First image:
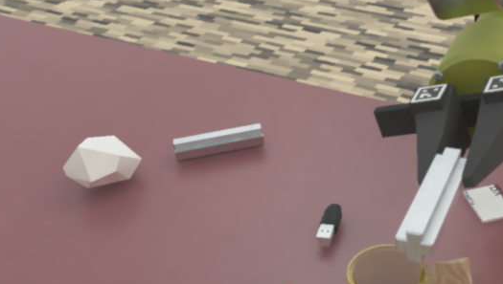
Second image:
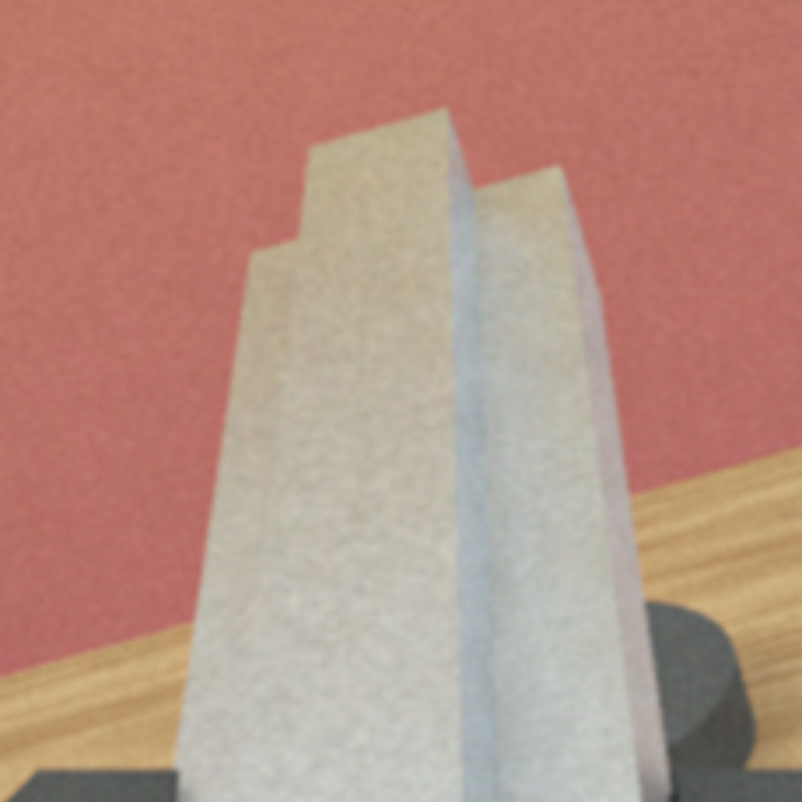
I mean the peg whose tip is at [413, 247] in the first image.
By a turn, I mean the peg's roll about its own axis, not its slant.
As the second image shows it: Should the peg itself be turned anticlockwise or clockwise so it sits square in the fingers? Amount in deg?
clockwise, 17°
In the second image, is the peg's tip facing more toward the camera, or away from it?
away
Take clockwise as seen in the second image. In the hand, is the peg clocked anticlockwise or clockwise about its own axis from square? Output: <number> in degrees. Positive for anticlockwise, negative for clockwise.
17
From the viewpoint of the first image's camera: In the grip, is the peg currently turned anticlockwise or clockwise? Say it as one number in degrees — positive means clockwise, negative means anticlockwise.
17
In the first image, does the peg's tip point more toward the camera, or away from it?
toward
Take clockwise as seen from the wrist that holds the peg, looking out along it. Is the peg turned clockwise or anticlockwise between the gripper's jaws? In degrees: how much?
anticlockwise, 17°
